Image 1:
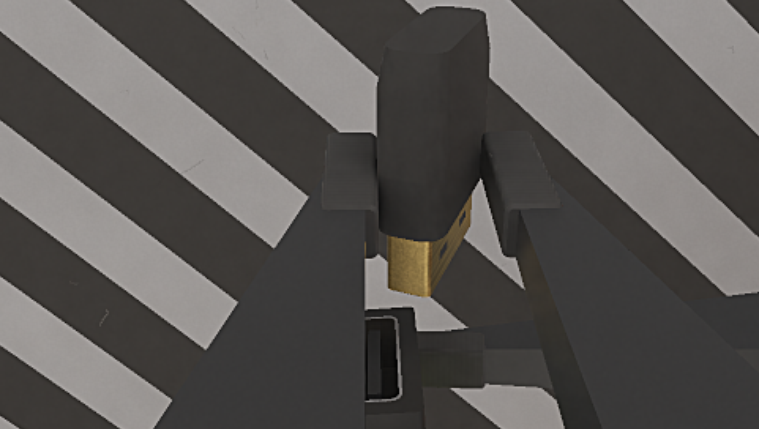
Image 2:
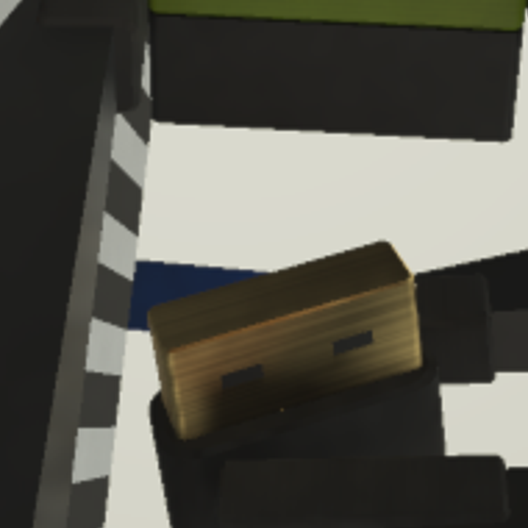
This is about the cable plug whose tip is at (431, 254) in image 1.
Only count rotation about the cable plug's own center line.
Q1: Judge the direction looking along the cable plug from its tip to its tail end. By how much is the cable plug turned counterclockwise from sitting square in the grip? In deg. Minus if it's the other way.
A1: 22

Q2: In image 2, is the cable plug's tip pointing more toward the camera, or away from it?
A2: toward
